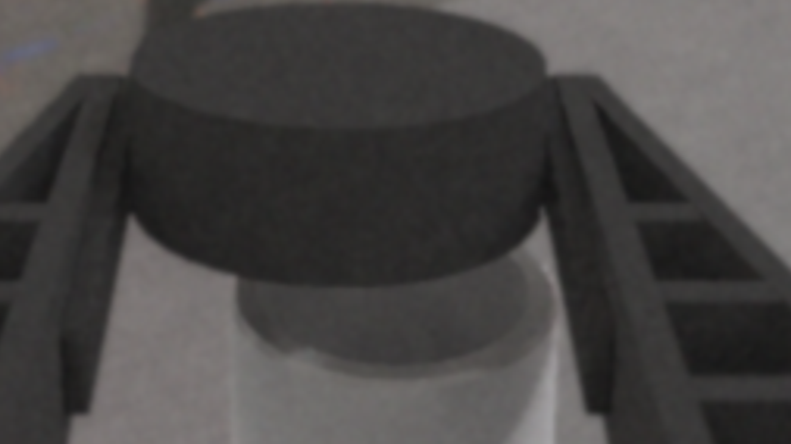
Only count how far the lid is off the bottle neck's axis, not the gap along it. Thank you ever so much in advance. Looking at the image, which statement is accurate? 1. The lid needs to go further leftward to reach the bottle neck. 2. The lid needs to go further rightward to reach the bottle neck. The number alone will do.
2

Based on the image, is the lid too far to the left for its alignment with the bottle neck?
Yes

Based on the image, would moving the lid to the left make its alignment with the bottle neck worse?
Yes

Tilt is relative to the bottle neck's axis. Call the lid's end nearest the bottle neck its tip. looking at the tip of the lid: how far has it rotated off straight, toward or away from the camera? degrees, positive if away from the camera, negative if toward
-8°
